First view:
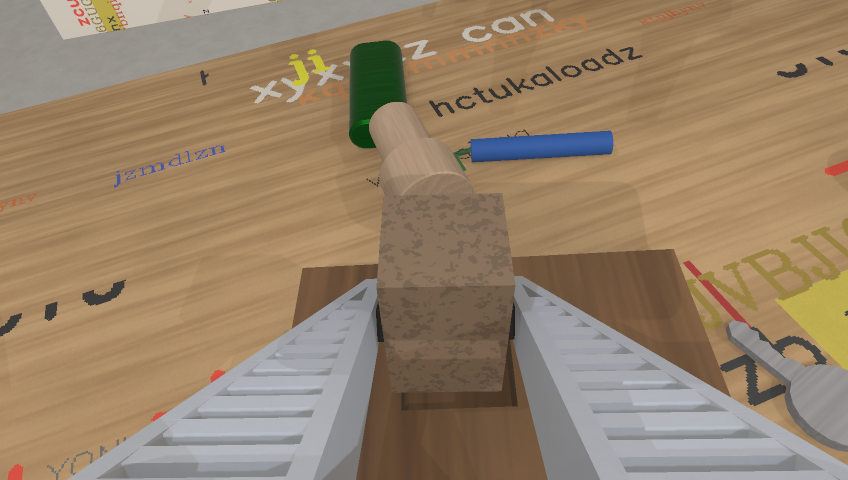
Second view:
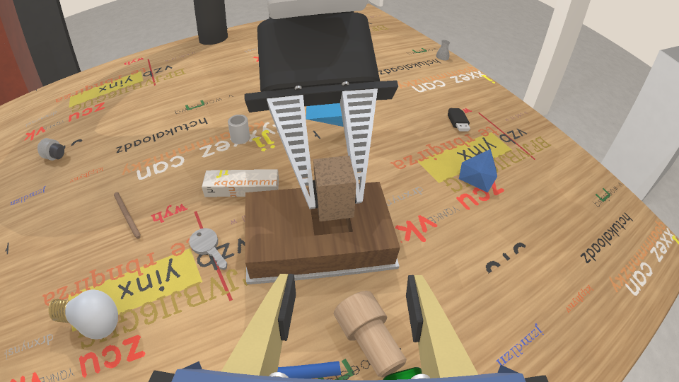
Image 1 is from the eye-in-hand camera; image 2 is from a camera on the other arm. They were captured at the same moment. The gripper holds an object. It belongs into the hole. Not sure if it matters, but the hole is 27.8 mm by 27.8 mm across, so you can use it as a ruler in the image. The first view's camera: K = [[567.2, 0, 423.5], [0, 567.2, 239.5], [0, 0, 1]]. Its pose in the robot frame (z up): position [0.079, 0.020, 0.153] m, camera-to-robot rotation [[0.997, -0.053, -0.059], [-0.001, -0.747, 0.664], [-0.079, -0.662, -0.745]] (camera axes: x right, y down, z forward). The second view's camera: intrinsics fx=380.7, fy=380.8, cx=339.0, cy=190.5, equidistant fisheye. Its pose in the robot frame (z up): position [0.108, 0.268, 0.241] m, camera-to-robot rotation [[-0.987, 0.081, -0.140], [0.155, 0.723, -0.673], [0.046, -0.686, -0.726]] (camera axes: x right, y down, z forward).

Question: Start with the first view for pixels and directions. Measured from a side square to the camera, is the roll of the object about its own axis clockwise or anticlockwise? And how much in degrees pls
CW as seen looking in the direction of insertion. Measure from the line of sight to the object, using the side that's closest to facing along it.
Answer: anticlockwise, 1 degree

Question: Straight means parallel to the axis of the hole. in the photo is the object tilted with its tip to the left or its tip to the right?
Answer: left

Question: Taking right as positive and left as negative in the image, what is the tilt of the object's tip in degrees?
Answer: -3°

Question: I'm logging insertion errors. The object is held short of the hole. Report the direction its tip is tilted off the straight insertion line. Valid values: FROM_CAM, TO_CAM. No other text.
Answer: TO_CAM

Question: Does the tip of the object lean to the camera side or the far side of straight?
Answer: It leans to the camera side, by 2°.

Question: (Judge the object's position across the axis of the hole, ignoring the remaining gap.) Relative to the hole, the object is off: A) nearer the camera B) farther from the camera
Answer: A

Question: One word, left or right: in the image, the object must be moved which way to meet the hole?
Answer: right

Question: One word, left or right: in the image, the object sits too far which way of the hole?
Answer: left

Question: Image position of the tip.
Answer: (445, 345)

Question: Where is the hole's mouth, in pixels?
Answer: (456, 356)

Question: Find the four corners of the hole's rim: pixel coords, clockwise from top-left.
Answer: (403, 313), (506, 309), (517, 406), (401, 410)

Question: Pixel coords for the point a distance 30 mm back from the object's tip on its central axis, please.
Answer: (444, 261)

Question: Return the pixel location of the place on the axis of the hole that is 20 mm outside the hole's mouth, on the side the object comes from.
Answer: (453, 312)

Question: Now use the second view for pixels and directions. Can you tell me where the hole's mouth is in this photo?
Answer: (331, 218)

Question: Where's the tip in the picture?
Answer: (334, 205)

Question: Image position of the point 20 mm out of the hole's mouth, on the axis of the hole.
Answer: (331, 200)

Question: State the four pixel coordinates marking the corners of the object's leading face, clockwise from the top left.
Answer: (315, 194), (348, 191), (354, 217), (319, 221)

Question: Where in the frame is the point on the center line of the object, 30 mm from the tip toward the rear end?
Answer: (334, 177)

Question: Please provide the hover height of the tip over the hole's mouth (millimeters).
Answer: 10.5 mm

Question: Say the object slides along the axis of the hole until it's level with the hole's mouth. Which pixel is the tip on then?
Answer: (333, 215)

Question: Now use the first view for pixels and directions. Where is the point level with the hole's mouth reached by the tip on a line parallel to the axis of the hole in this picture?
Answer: (447, 367)

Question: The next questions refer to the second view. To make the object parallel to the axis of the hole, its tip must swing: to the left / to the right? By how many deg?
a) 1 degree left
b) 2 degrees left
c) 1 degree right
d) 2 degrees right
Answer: b

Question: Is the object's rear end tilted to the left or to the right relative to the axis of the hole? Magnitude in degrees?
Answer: left, 2 degrees
